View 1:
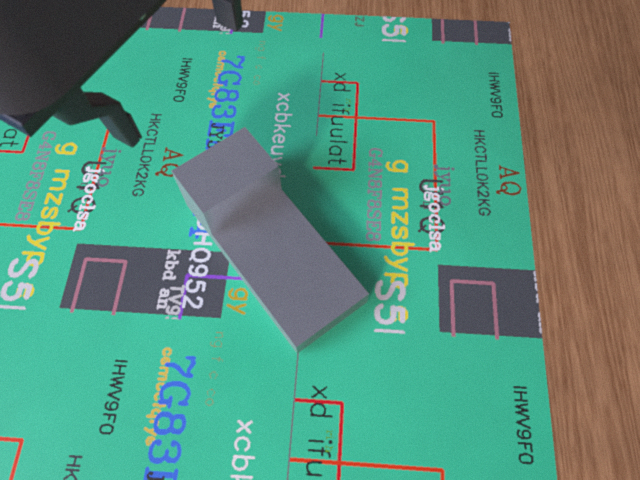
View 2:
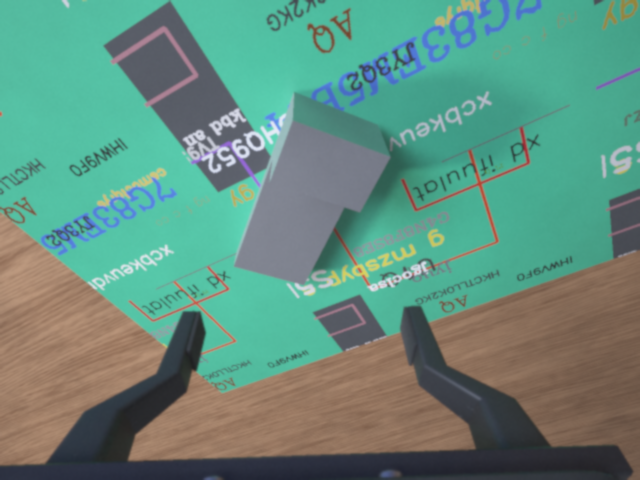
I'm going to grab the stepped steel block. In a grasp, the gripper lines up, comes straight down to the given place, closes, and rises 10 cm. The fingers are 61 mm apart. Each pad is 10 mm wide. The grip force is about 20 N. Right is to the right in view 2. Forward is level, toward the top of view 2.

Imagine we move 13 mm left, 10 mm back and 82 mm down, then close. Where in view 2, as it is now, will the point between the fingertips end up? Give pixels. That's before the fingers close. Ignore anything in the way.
[276, 204]

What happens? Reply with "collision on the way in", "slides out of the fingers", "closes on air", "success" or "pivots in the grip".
closes on air

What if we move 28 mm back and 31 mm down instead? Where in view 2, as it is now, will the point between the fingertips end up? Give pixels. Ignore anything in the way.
[304, 306]

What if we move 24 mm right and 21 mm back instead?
[374, 358]
